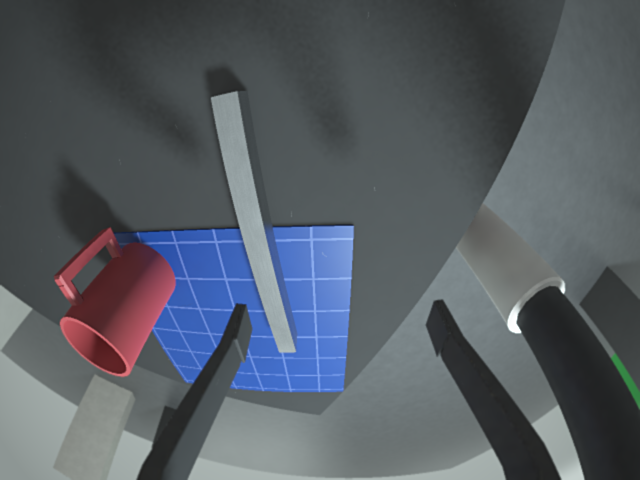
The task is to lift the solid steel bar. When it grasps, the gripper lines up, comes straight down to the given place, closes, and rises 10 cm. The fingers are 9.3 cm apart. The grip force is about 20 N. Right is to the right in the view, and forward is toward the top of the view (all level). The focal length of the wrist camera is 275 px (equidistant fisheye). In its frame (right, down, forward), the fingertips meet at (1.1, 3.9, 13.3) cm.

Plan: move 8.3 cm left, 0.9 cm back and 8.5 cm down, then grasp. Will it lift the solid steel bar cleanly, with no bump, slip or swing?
Yes.

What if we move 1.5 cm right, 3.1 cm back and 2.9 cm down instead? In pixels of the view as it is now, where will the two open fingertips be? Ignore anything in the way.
(288, 317) and (425, 313)

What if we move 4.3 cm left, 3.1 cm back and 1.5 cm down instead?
(200, 328) and (343, 333)
